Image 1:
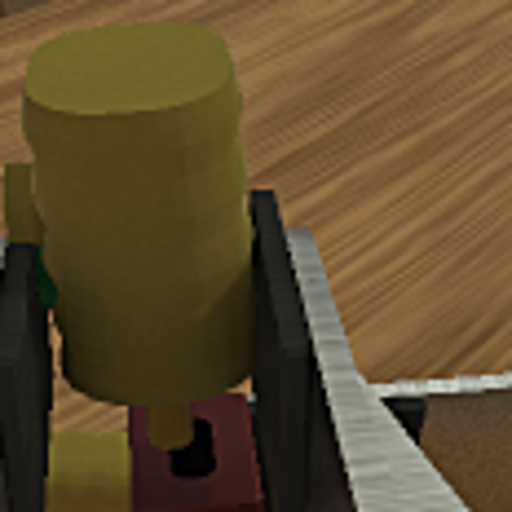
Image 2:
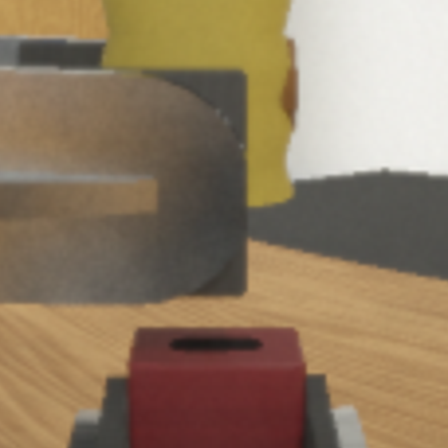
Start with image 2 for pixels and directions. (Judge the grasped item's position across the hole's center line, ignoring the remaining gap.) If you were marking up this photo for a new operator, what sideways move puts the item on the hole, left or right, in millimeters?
Right, 1.7 mm

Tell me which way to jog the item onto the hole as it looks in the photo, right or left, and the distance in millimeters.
Right, 1.7 millimeters

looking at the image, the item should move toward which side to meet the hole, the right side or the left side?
the right side

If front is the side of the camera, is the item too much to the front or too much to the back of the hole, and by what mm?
Too much to the back, 1.6 mm.

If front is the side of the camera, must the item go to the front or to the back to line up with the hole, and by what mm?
To the front, 1.6 mm.
